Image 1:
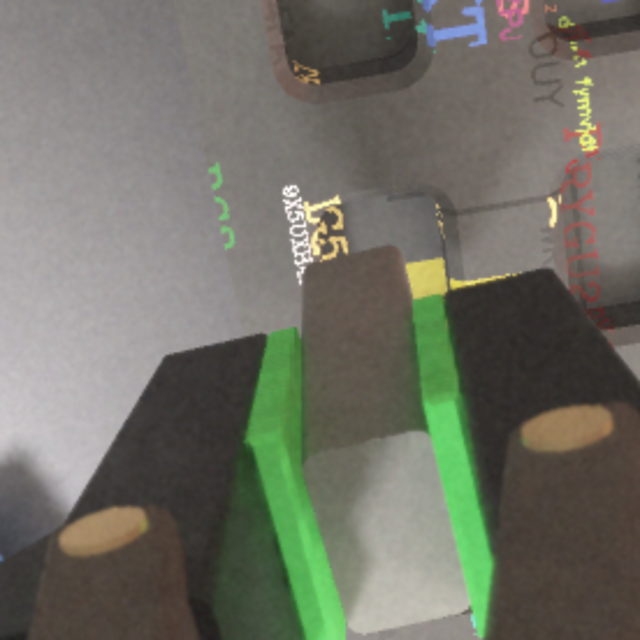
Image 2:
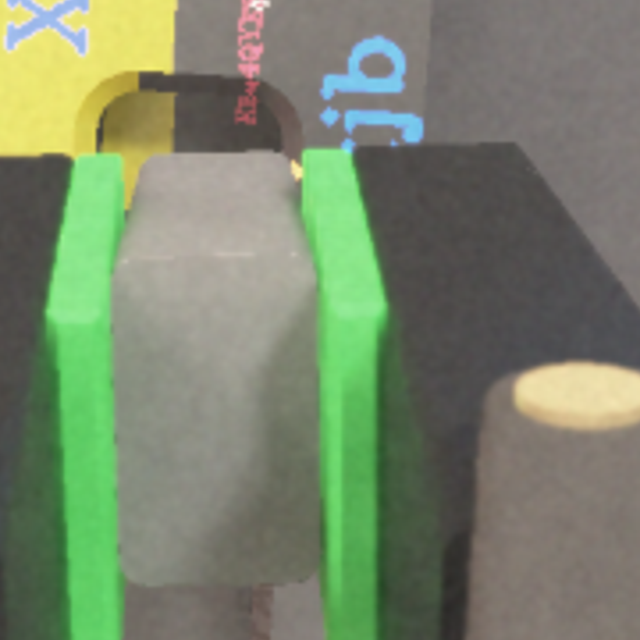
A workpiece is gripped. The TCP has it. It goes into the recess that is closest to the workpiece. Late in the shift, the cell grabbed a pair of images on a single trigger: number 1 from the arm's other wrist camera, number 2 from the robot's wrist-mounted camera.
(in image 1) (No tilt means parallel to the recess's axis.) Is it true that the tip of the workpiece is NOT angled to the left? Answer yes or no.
yes
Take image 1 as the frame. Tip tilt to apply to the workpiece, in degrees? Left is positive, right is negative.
+2°
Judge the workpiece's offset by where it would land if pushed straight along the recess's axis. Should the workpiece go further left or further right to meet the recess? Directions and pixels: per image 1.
right
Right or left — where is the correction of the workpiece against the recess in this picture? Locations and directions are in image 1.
Right
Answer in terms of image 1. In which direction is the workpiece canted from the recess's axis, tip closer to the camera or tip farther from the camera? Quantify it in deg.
2° farther
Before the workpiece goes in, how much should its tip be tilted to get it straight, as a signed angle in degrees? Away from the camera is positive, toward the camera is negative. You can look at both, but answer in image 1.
-2°
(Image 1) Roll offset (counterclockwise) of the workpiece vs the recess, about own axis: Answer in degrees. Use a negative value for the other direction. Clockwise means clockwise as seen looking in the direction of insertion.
+5
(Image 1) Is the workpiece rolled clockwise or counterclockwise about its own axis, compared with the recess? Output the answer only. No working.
Counterclockwise
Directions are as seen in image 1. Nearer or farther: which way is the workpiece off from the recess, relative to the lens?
Nearer
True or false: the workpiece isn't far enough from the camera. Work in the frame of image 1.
True
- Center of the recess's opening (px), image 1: (389, 288)
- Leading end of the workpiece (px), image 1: (368, 330)
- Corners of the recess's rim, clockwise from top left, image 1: (313, 212), (439, 191), (461, 360), (342, 380)
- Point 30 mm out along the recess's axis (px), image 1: (422, 441)
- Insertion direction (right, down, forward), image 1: [-0.06, -0.48, 0.88]
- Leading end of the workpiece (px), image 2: (218, 278)
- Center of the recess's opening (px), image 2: (182, 234)
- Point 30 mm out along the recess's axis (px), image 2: (155, 309)
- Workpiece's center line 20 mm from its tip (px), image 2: (217, 349)
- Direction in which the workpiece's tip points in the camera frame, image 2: [0.02, -0.20, 0.98]
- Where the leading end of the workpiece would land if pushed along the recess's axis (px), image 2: (223, 254)
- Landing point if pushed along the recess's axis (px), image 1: (360, 283)
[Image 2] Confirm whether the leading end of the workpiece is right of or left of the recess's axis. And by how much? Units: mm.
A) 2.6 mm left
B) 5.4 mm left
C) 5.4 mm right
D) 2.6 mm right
D
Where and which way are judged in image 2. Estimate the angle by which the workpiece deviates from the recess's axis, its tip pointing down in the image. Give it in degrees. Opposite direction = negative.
-2
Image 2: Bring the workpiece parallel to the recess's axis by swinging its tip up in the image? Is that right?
No
